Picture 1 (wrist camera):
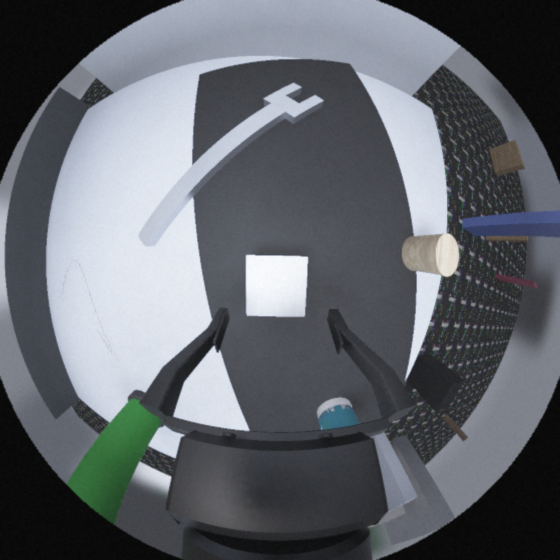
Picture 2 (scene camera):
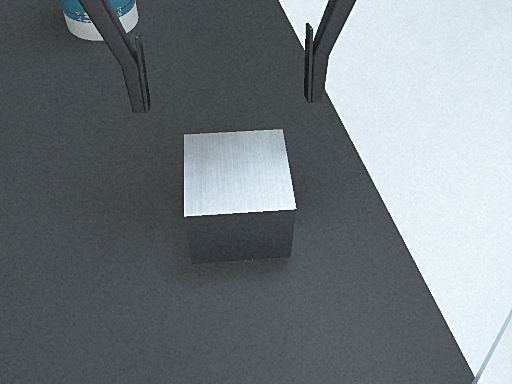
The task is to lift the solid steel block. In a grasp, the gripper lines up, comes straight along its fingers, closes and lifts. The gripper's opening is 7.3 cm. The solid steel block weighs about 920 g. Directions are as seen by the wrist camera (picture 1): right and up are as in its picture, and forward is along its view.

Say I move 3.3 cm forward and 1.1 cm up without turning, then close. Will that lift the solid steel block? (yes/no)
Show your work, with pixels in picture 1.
Open fingertips: (238, 295) and (318, 296)
Their height above the table: 3.9 cm
Way in: clear.
The fingers overlap it by 0.6 cm from their tips.
Width at the pads: 5.1 cm
Once gripped, the pads press on it head-on.
Weight: about 920 g
Center of mass: (276, 283)
The pads can hold that.
Answer: yes

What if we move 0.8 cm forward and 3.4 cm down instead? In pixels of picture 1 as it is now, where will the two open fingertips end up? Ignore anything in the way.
(233, 352) and (323, 353)
